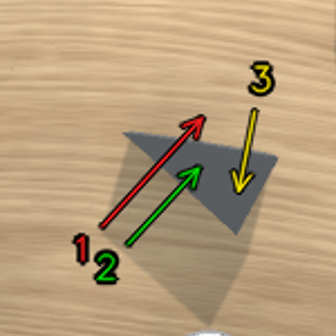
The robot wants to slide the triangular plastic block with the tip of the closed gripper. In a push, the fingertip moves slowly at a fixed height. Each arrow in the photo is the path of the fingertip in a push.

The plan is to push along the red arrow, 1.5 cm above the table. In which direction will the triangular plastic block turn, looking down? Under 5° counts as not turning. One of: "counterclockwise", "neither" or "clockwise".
clockwise
